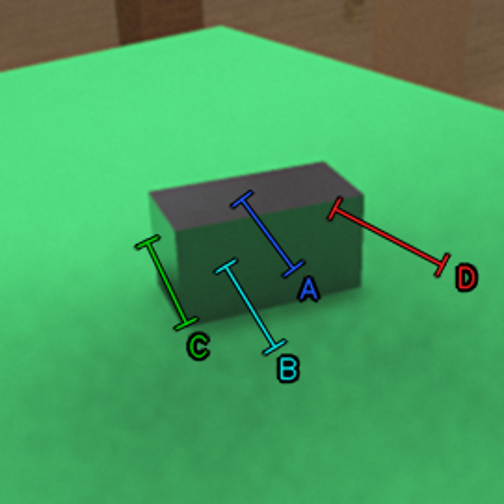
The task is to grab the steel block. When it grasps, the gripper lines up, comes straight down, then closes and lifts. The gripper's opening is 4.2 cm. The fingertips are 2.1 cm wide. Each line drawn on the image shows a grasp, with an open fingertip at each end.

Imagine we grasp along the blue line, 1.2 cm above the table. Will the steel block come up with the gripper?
Yes
